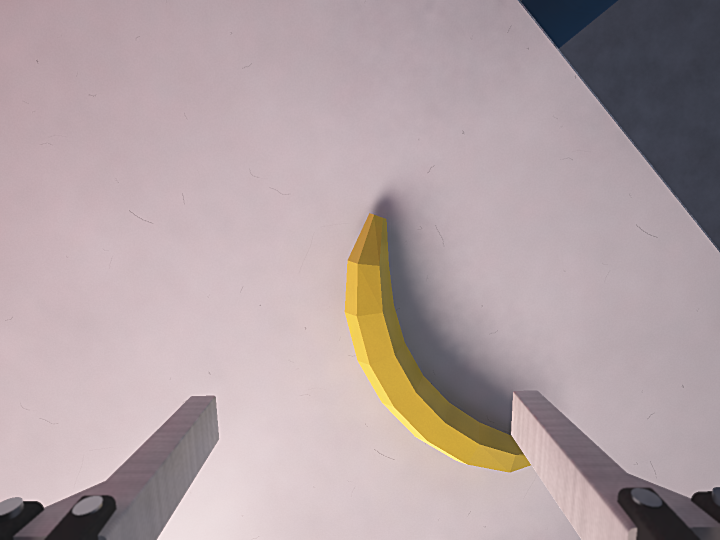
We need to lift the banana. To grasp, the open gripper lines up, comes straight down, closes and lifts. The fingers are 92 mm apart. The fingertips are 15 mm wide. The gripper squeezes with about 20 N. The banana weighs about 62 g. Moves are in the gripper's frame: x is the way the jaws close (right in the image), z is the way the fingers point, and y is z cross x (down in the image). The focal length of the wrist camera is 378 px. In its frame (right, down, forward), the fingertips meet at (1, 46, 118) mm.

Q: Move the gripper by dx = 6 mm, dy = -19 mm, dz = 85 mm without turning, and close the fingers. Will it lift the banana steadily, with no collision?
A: Yes

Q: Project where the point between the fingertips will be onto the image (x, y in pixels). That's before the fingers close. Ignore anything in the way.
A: (373, 295)

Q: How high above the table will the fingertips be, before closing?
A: 7 mm

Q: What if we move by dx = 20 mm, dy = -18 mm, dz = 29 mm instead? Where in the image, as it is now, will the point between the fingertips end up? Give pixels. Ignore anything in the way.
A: (416, 330)

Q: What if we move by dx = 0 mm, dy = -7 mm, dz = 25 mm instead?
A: (363, 362)

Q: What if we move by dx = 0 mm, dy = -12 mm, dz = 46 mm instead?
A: (363, 332)

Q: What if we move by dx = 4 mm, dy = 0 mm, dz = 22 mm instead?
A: (373, 383)

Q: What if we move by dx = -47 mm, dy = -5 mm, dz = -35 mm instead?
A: (153, 482)

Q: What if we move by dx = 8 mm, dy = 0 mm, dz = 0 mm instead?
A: (390, 415)
